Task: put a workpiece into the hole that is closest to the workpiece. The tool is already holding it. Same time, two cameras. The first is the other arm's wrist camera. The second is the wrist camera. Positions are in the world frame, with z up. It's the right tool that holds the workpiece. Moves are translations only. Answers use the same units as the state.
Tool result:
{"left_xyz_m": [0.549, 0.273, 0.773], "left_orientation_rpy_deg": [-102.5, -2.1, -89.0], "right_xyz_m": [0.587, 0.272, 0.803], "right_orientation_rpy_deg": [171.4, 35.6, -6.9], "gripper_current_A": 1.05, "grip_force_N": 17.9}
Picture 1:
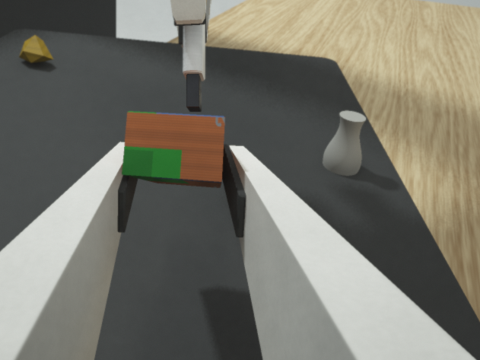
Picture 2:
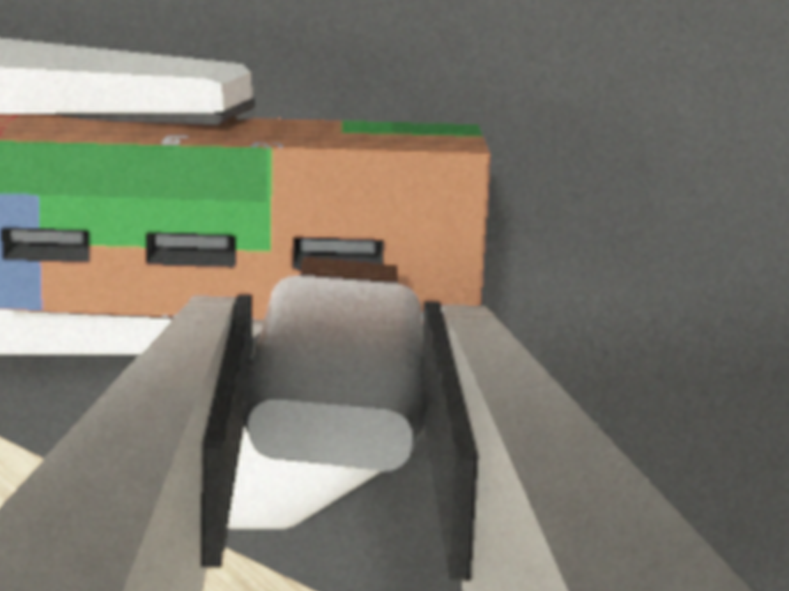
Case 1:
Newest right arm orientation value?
[171.4, 35.6, -6.9]
